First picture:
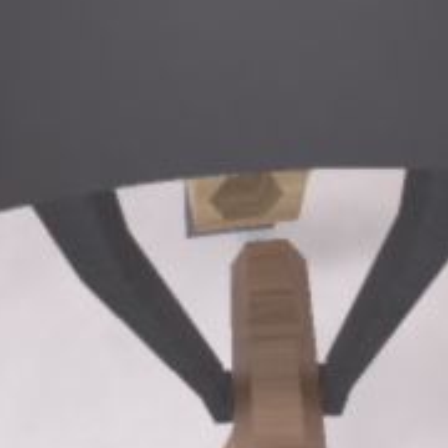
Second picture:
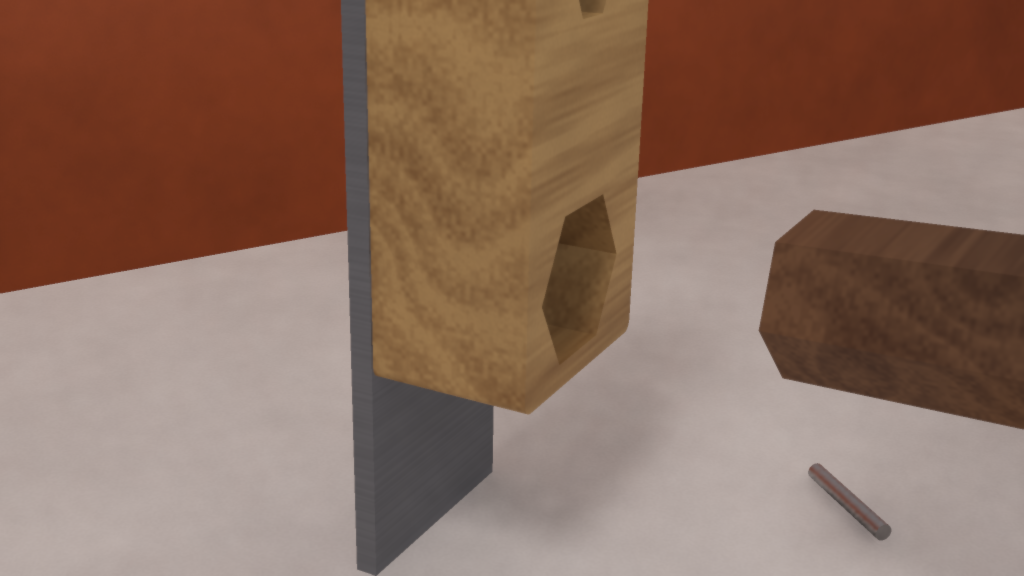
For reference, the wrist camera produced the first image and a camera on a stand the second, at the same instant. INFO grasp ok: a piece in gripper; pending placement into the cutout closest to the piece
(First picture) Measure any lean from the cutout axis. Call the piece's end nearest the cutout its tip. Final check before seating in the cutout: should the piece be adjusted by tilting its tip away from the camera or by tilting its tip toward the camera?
It should be adjusted by tilting its tip 7.5° toward the camera.
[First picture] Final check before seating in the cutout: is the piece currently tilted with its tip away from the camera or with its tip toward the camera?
It is tilted with its tip 7.5° away from the camera.
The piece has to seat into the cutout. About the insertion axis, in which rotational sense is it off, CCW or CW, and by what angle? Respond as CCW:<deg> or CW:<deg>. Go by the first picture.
CCW:8.0
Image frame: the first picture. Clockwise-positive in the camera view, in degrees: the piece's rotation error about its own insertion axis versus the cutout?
-8.0°
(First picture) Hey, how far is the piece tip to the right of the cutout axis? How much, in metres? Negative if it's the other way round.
+0.0016
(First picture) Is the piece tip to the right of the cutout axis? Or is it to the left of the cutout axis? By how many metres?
0.0016 m right
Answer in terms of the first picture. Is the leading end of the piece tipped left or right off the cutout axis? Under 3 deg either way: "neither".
Right
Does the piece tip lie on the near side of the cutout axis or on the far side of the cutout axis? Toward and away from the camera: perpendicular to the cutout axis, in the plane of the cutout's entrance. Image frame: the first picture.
Near side
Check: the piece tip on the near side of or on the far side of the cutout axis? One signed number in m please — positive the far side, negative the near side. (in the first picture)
-0.0052
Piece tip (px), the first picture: (268, 262)
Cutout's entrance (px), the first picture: (246, 197)
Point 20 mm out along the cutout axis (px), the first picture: (255, 228)
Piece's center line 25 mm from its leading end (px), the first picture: (271, 309)
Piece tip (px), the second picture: (798, 293)
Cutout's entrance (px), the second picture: (581, 279)
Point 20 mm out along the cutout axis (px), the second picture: (674, 297)
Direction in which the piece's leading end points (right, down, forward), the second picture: [-0.79, -0.15, 0.60]
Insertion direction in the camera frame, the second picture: [-0.88, -0.18, 0.43]
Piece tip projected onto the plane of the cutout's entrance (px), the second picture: (583, 253)
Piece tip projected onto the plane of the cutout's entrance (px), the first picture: (248, 189)
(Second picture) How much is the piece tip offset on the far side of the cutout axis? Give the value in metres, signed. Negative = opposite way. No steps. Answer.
-0.0017
